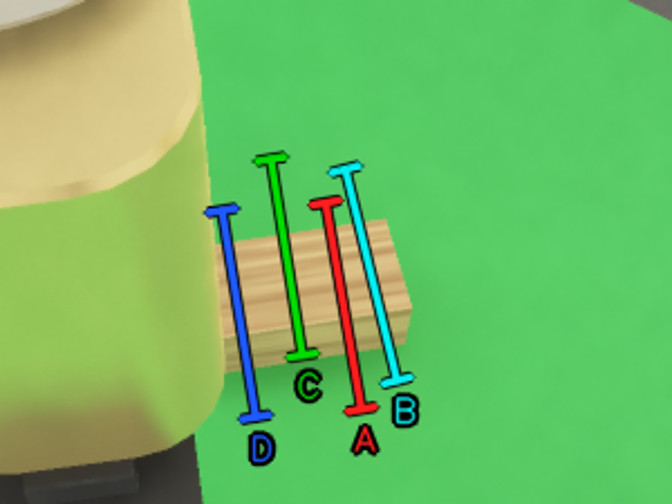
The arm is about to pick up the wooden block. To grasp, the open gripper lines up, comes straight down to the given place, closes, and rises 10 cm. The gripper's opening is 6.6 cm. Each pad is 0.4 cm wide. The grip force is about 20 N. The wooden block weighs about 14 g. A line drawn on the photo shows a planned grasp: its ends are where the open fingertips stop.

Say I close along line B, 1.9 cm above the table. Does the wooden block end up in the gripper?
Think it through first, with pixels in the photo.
Open fingertips: [345, 169] and [397, 380]
Way in: clear.
Between the pads: nothing. They close 0.2 cm short of it.
Answer: No.
